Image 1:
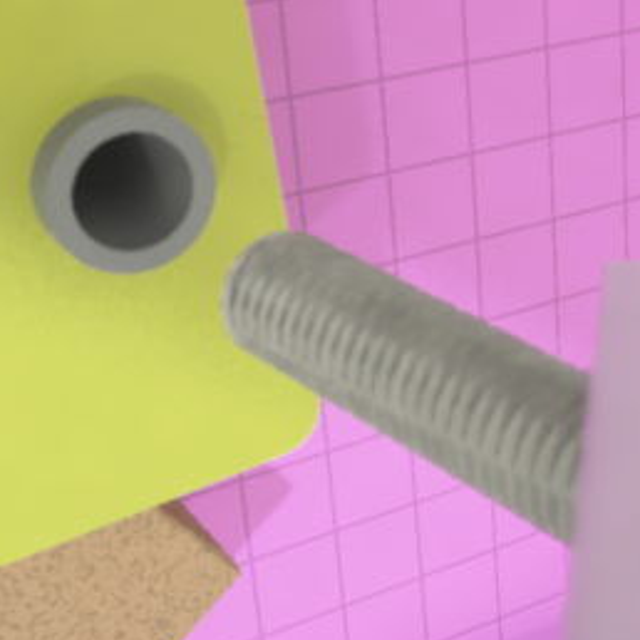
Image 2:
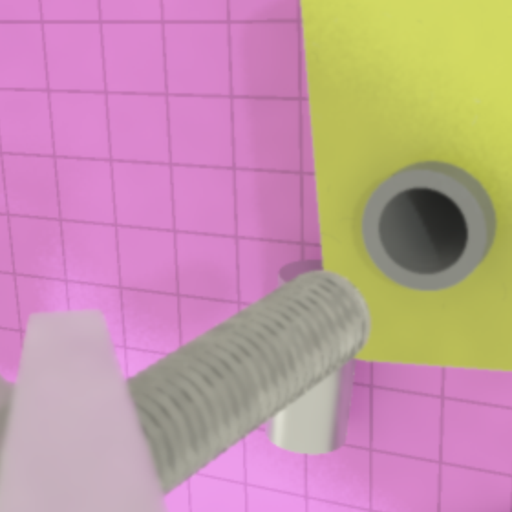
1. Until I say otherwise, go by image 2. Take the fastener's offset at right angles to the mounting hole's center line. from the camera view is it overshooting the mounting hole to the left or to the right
to the left

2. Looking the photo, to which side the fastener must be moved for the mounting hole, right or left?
Right

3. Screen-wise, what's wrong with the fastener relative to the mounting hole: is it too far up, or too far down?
It's too far down on the screen.

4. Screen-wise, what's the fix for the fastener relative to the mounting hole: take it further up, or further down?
Take it further up on the screen.

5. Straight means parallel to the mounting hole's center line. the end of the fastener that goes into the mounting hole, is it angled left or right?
right

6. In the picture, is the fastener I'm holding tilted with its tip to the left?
No
